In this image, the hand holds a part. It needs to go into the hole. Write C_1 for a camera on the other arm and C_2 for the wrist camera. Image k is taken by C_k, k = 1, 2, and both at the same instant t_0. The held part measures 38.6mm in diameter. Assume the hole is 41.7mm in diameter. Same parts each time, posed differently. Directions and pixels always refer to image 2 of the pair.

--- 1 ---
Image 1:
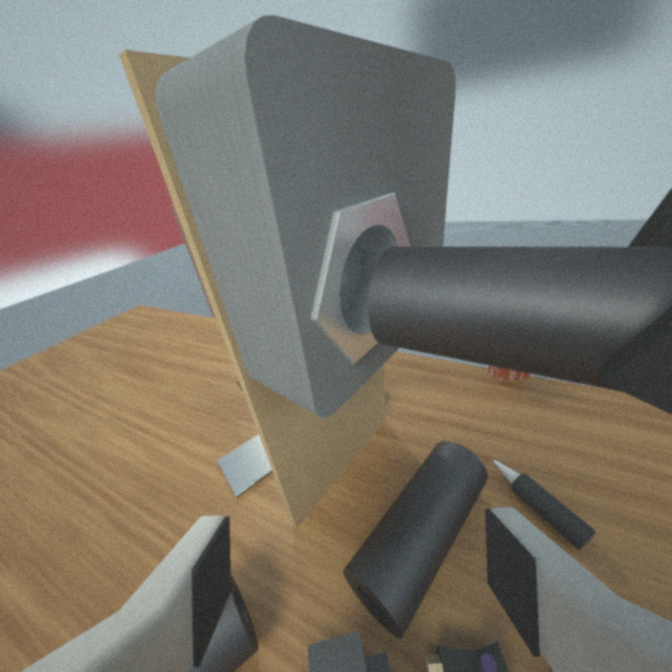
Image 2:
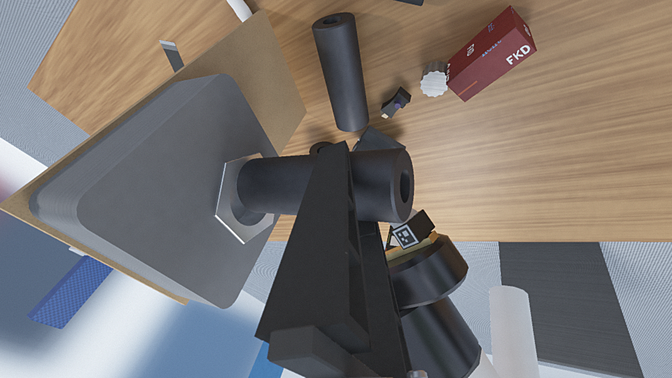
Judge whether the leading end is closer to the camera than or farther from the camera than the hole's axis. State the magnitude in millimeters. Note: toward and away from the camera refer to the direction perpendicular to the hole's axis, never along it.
0.9 mm farther
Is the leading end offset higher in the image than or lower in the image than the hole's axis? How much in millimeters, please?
8.4 mm higher
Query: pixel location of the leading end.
(259, 185)
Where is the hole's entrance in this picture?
(252, 196)
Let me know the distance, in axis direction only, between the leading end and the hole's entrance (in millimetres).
4.9

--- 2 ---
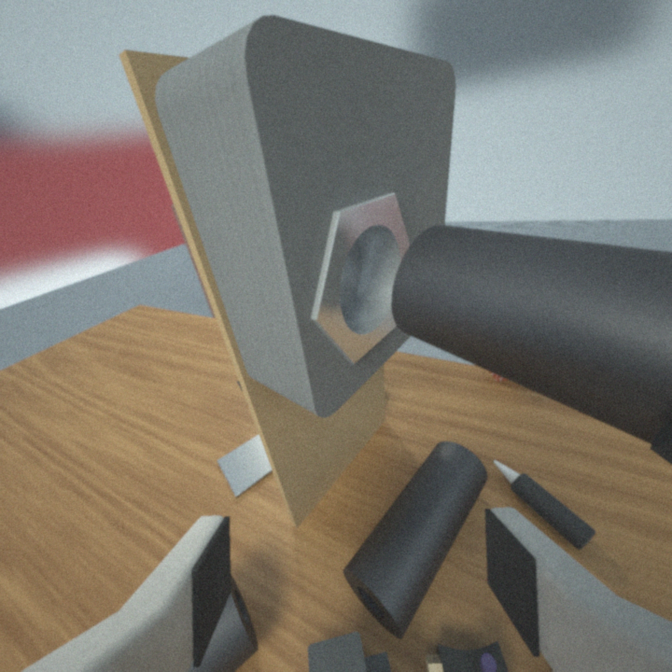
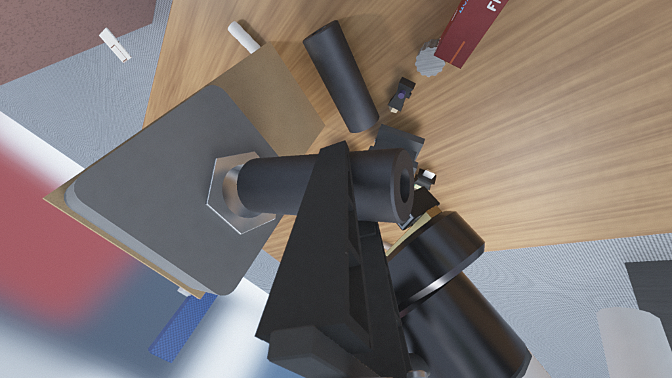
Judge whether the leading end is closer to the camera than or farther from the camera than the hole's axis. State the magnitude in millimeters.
3.5 mm closer
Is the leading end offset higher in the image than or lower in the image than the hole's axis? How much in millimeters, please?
2.2 mm higher
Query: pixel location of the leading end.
(259, 185)
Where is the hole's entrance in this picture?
(248, 190)
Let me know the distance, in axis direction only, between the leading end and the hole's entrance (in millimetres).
20.3

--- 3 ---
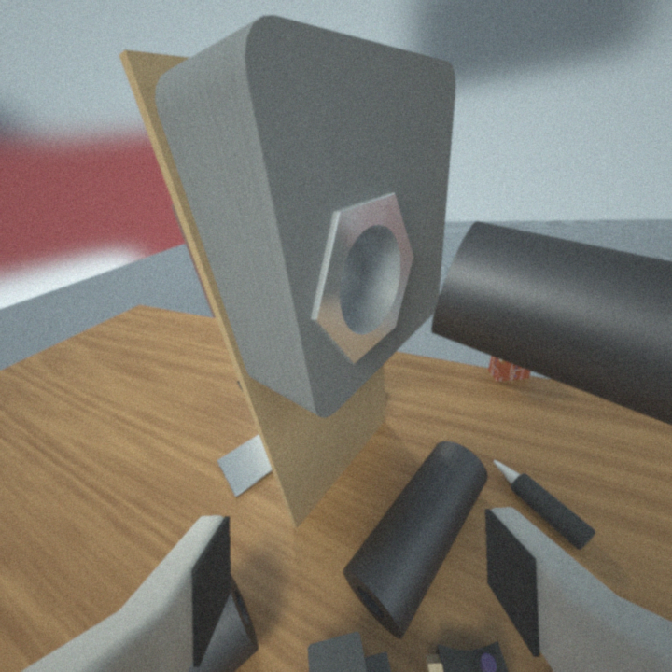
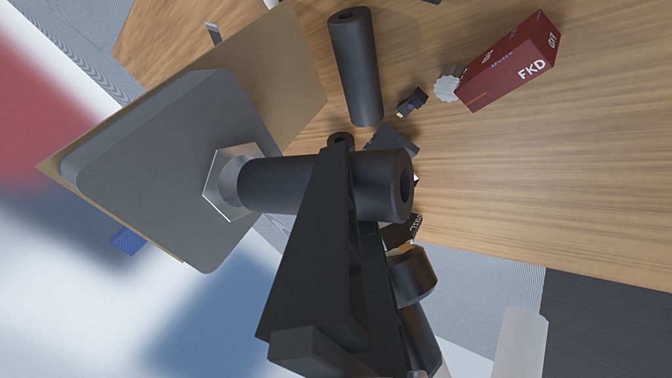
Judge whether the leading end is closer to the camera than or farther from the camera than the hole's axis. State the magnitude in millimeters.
7.3 mm closer
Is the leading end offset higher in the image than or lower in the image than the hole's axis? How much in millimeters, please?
0.8 mm higher
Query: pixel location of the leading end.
(259, 185)
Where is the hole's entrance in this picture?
(242, 181)
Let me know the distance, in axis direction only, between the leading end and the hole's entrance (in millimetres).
28.4

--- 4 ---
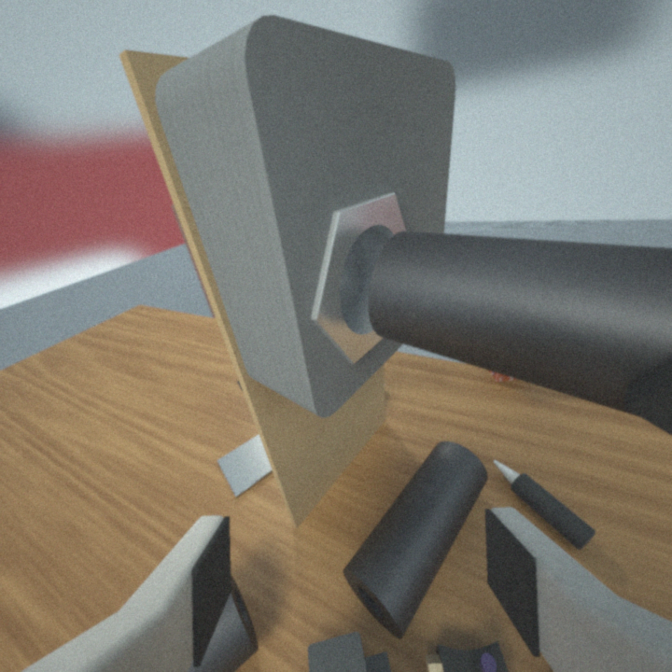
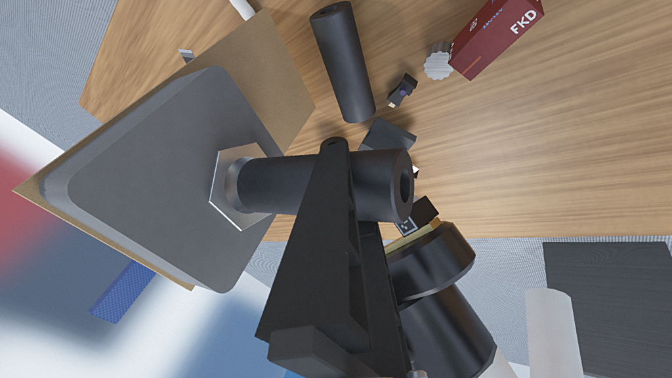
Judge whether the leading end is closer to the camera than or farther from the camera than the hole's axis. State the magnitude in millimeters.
0.0 mm
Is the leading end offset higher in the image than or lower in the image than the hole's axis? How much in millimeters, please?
0.0 mm
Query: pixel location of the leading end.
(259, 185)
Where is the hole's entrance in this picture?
(249, 185)
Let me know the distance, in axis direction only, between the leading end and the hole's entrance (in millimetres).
10.3

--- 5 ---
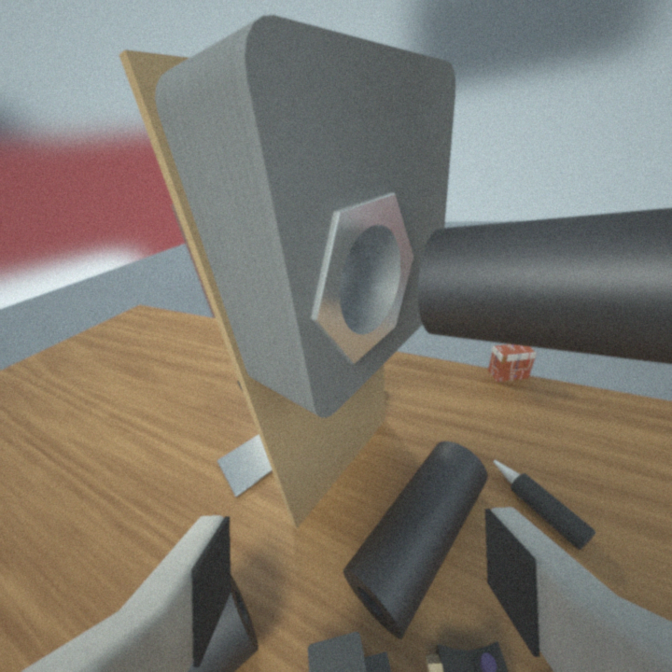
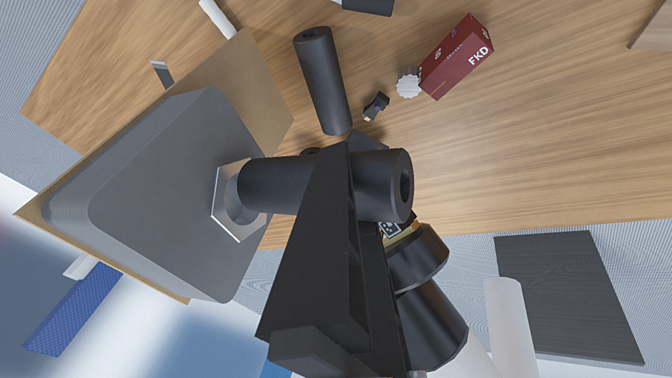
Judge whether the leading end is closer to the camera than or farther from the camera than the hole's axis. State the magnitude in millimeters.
8.0 mm closer
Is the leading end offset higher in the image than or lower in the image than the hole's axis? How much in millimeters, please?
9.2 mm higher
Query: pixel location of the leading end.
(259, 185)
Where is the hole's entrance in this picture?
(245, 198)
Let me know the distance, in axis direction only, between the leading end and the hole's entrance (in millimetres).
20.5

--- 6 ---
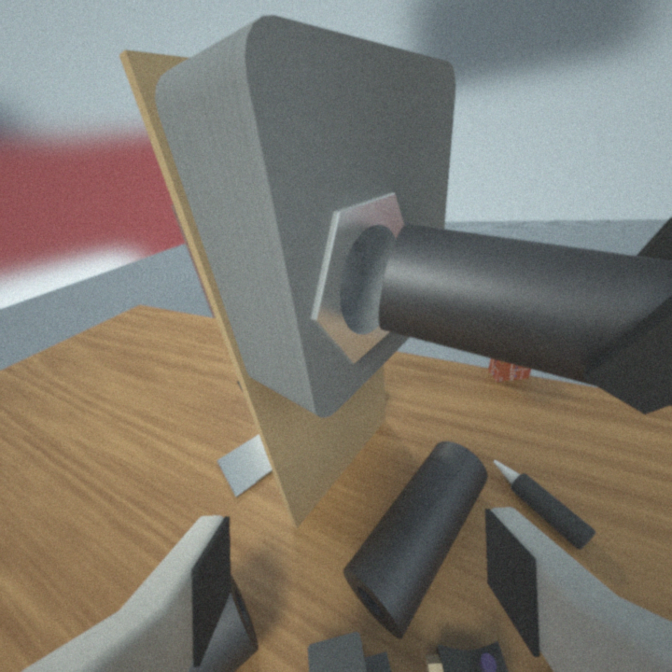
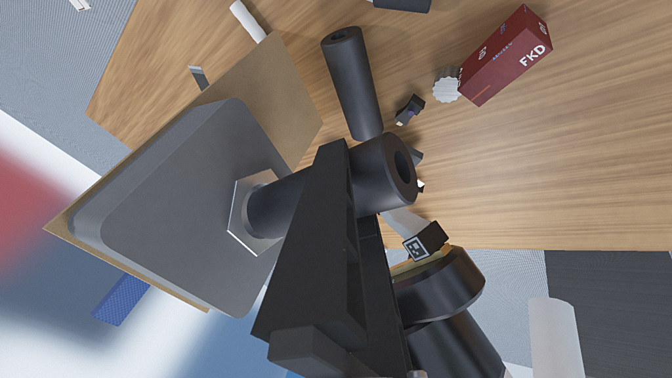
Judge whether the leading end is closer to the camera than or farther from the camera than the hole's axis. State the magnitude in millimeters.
2.5 mm closer
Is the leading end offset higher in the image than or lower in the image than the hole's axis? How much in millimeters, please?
0.9 mm lower
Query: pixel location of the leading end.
(269, 212)
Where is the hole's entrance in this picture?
(264, 211)
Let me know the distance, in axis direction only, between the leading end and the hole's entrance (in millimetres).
8.5
